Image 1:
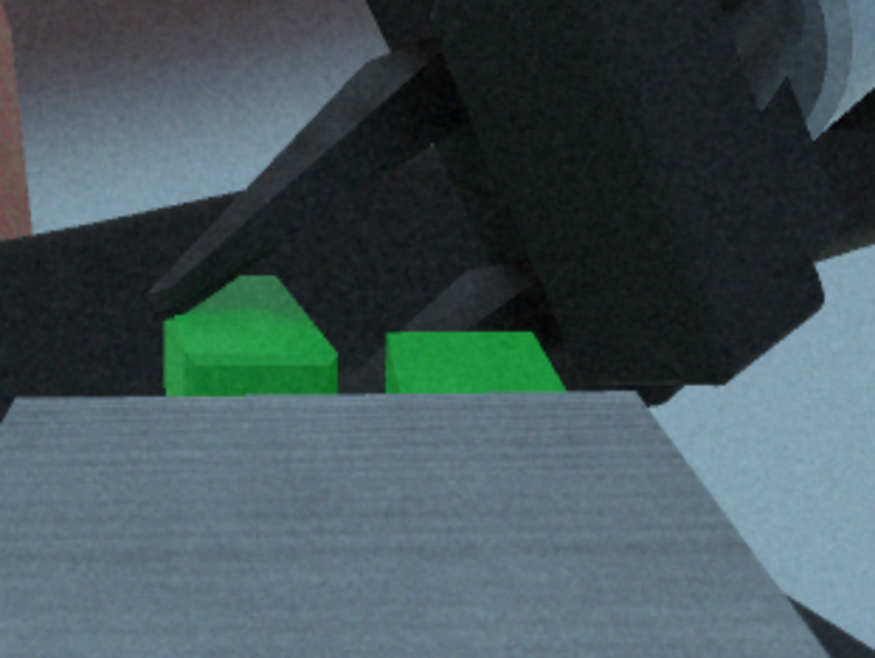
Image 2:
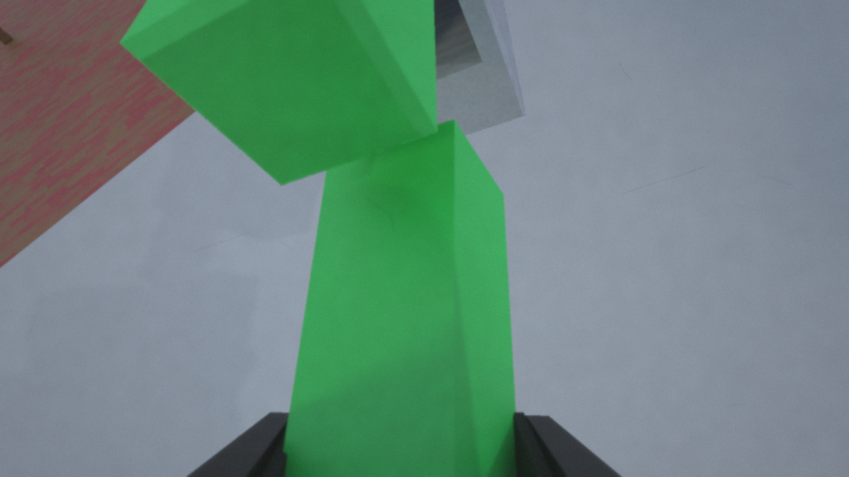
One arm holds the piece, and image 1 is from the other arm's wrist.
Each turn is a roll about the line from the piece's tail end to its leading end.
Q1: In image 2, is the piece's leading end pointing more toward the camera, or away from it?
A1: Away
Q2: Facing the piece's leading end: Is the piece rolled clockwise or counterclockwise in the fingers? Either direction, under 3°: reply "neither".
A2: Clockwise
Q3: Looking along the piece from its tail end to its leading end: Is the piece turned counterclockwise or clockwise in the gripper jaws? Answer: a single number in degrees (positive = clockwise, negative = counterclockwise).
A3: -29
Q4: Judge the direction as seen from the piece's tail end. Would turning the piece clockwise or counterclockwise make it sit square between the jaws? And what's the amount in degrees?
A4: 29° clockwise
